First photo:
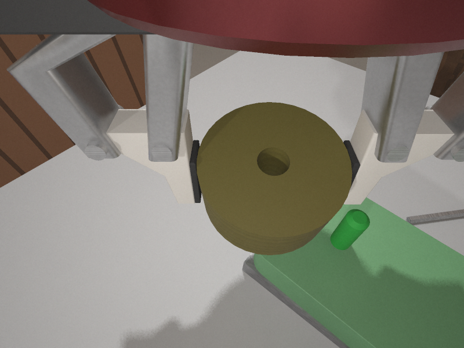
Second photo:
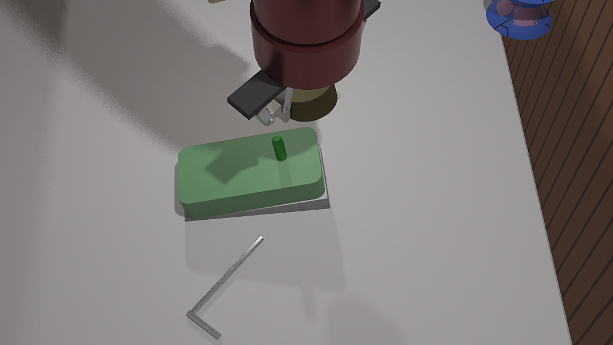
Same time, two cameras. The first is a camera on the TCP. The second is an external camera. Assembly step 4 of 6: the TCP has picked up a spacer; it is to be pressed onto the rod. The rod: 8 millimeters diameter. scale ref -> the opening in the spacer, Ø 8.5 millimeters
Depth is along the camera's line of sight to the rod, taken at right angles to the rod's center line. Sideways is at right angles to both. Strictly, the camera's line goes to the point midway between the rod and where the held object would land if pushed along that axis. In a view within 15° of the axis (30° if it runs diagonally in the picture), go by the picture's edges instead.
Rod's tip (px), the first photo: [359, 217]
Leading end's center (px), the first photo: [266, 191]
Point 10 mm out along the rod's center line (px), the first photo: [371, 203]
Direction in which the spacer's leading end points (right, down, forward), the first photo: [0.01, 0.46, 0.89]
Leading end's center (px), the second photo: [309, 101]
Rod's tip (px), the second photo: [276, 138]
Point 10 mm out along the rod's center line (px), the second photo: [274, 129]
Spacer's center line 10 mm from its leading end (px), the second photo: [306, 91]
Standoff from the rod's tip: 11 mm
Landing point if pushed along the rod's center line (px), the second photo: [311, 112]
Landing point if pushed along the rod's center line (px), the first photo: [263, 208]
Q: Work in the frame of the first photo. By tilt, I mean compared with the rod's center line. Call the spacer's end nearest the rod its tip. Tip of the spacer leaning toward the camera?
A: No
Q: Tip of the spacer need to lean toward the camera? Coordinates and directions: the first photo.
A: Yes
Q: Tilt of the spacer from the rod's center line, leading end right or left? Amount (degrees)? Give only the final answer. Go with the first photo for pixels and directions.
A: Left, 3°
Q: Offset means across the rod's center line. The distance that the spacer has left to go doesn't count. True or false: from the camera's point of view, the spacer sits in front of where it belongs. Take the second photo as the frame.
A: False
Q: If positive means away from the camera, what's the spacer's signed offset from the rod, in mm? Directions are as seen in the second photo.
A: +17 mm
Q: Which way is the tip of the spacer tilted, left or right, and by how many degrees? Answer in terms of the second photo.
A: Right, 4 degrees
